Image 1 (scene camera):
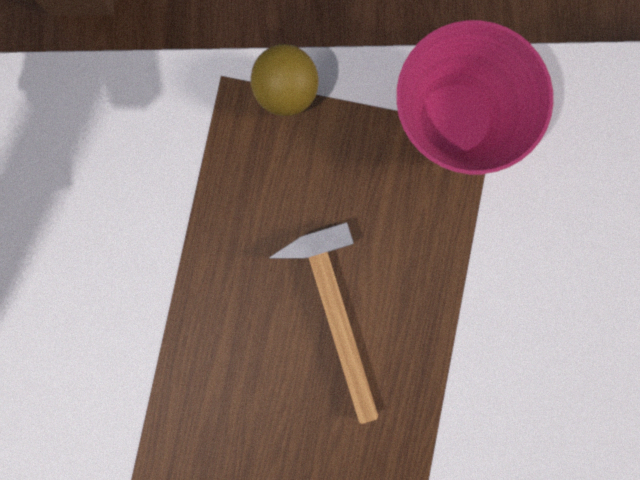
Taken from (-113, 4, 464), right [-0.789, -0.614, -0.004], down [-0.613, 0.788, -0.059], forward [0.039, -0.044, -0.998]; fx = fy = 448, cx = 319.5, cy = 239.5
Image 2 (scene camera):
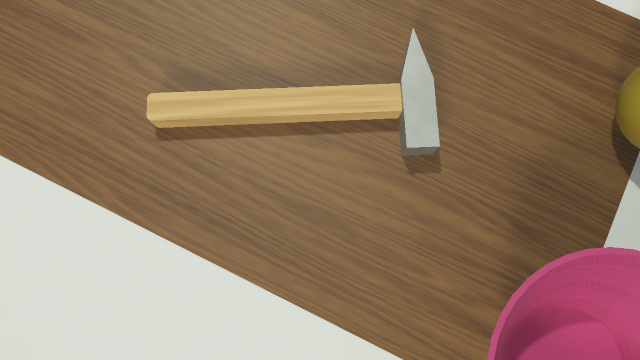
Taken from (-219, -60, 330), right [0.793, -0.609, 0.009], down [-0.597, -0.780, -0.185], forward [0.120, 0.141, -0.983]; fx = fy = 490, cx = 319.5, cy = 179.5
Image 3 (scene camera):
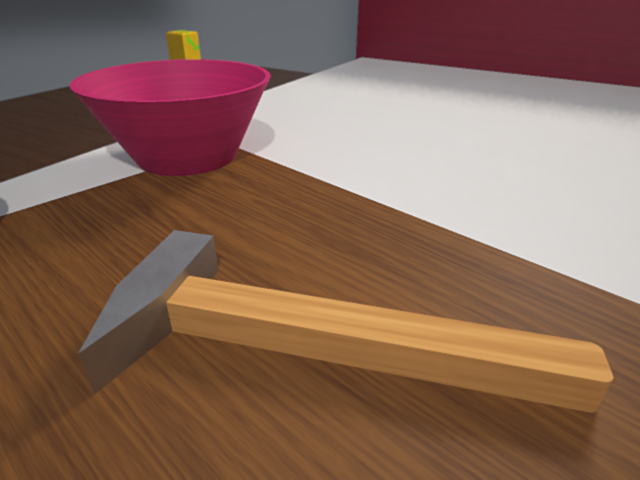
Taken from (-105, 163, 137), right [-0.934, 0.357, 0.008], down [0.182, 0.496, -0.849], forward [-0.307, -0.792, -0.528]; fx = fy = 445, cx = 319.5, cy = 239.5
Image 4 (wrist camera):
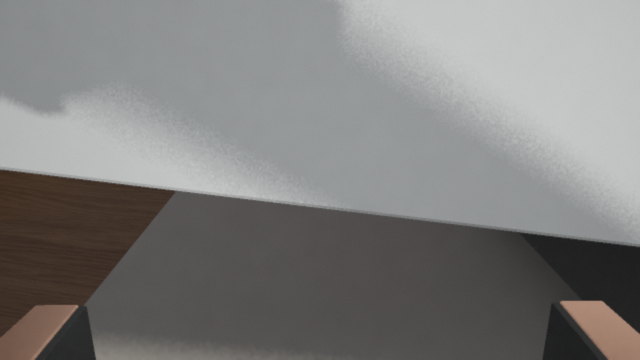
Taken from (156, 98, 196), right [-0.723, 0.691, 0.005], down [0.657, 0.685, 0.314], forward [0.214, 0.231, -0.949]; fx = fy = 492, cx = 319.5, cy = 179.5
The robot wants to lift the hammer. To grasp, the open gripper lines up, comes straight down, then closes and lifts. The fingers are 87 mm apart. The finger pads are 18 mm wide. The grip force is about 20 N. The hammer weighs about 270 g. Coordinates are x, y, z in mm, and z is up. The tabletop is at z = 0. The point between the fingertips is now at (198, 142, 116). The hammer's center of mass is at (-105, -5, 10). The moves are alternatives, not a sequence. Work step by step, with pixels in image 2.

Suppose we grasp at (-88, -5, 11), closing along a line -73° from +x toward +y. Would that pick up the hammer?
Open fingertips: (365, 55) and (470, 125)
Their height above the table: 11 mm
Way in: clear.
The fingers overlap it by 11 mm from their tips.
Width at the pads: 35 mm
Once gripped, the pads press on it about 10° from head-on.
Weight: about 270 g
Center of mass: (399, 103), 15 mm horizontally from the middle of where it's gripped
The pads can hold that.
Answer: Yes

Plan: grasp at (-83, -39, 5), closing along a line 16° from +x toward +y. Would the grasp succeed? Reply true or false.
Open fingertips: (417, 174) and (487, 77)
Their height above the table: 5 mm
Way in: clear.
The fingers overlap it by 16 mm from their tips.
They meet a corner or a slope.
That's too steep for friction to hold.
Answer: false

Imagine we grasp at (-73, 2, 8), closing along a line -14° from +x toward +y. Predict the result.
Open fingertips: (371, 94) and (483, 48)
Their height above the table: 8 mm
Way in: a finger hits the hammer at (368, 84).
Answer: A finger hits the hammer on the way in.
